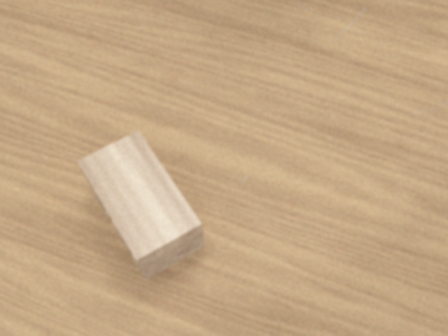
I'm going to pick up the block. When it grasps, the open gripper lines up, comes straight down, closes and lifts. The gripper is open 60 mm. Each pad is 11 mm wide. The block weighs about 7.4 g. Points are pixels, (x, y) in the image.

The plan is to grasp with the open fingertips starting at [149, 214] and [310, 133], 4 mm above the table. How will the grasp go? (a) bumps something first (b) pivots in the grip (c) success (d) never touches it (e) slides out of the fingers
a
